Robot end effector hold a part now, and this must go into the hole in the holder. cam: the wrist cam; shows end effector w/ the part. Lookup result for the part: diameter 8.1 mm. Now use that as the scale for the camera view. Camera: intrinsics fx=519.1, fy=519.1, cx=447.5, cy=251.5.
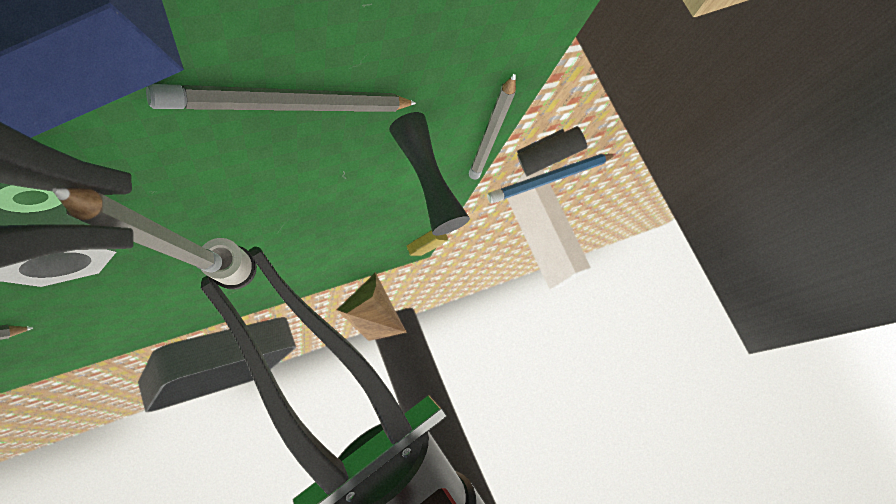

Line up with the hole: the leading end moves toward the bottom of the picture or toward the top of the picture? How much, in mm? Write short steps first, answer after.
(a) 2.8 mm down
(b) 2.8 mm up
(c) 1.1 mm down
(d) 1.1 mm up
Leading end at [212, 262], hole at [219, 258]
Gap along the axis ≈ 5.4 mm
Pushed straight in, it lands at [215, 264]
Its miss has a component of 6.7 px toward the bottom of the picture
Scale that way ≈ 2.38 px/mm
Offset = 6.7 / 2.38 = 2.8 mm
Answer: b
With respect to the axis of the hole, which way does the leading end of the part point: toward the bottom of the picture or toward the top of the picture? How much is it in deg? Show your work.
Leading end at [212, 262]
50 mm back along its center line: [167, 242]
If it were straight, that would be at [171, 237]
The difference has a component of 4.5 px toward the bottom of the picture
At about 3.16 px/mm, that's 4.5 / 3.16 = 1.4 mm
Its rear end leans asin(1.4 / 50) = 2° that way, so its leading end points toward the top of the picture
Answer: Up, 2°
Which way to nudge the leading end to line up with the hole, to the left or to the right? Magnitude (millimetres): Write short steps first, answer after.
Leading end at [212, 262], hole at [219, 258]
Gap along the axis ≈ 5.4 mm
Pushed straight in, it lands at [215, 264]
Its miss has a component of 3.9 px to the left
Scale that way ≈ 2.56 px/mm
Offset = 3.9 / 2.56 = 1.5 mm
Answer: Right, 1.5 mm
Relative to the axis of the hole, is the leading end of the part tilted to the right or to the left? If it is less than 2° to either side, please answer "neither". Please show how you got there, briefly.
Leading end at [212, 262]
50 mm back along its center line: [167, 242]
If it were straight, that would be at [171, 237]
The difference has a component of 4.2 px to the left
At about 3.48 px/mm, that's 4.2 / 3.48 = 1.2 mm
Its rear end leans asin(1.2 / 50) = 1° that way, so its leading end points to the right
Answer: neither
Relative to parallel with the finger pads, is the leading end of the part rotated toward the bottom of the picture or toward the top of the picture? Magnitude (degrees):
Down, 9°
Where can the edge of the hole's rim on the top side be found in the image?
[220, 246]
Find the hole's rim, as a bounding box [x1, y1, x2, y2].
[207, 246, 231, 269]
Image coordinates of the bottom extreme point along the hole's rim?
[218, 269]
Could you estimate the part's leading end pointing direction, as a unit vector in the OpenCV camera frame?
[-0.16, 0.15, 0.98]
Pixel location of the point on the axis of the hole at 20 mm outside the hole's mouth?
[207, 249]
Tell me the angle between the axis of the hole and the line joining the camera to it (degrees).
16°
